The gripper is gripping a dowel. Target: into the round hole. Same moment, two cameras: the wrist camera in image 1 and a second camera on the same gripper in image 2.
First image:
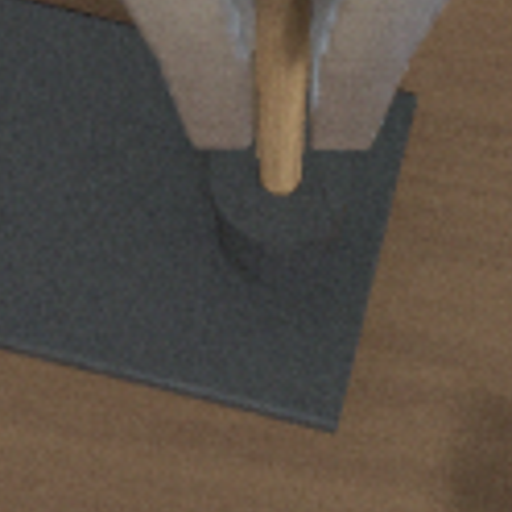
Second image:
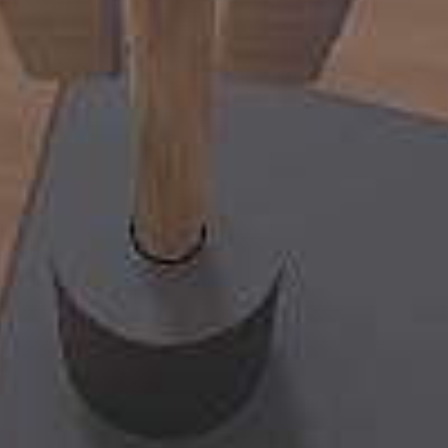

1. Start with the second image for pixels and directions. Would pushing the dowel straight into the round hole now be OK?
Yes. It's lined up and straight, so guide it straight in.
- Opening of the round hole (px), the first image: [280, 173]
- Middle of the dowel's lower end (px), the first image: [280, 174]
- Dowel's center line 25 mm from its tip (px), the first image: [281, 119]
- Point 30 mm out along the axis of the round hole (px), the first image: [281, 105]
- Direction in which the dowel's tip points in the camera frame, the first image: [-0.02, 0.19, 0.98]
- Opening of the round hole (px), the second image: [168, 229]
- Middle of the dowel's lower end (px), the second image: [168, 227]
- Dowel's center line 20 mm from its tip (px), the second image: [169, 139]
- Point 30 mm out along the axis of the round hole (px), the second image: [170, 94]
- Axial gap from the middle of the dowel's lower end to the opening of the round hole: 0.2 mm
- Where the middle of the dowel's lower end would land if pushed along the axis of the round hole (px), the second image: [168, 227]
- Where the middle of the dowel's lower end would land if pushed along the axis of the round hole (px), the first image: [280, 174]
